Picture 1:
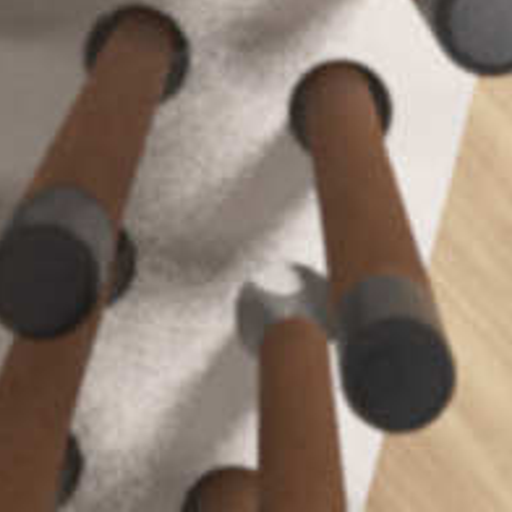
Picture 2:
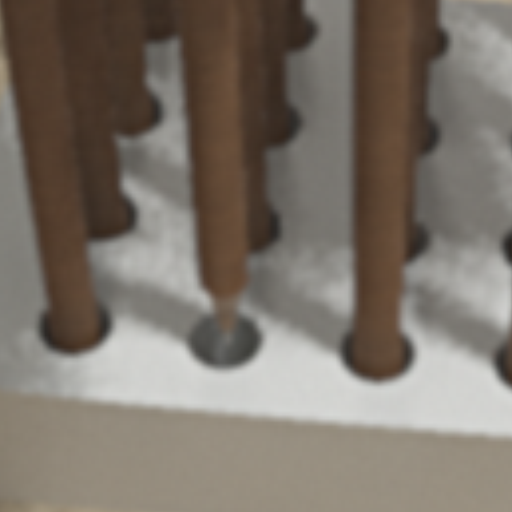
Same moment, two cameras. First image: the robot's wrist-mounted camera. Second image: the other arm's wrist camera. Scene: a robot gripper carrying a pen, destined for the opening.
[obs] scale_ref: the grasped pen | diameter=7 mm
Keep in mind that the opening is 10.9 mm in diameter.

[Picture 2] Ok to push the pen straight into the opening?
Yes. It's lined up and straight, so slide it straight in.
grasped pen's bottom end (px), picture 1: (291, 311)
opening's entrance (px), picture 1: (286, 315)
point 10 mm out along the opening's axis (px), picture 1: (288, 346)
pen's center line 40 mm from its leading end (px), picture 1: (299, 458)
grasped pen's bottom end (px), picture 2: (228, 341)
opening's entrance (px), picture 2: (224, 339)
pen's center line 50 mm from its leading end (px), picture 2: (210, 85)
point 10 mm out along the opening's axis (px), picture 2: (220, 293)
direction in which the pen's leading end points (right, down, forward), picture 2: [-0.05, 0.72, 0.69]
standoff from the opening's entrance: 0.2 mm
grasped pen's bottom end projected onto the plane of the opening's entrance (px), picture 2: (228, 341)
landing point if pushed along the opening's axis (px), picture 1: (291, 311)
